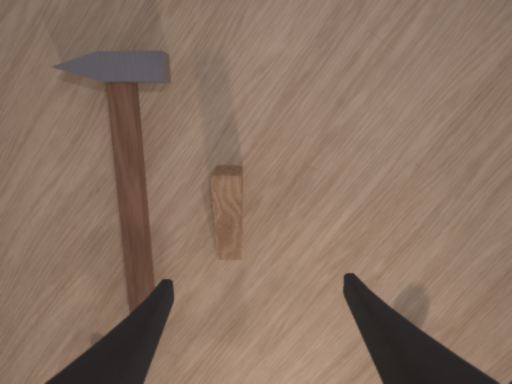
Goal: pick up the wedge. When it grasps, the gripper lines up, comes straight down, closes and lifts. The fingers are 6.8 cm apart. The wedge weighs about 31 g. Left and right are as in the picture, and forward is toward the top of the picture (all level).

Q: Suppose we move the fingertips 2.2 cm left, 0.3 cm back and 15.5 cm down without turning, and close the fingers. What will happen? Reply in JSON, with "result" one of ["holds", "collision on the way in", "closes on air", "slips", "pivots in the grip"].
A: {"result": "holds"}
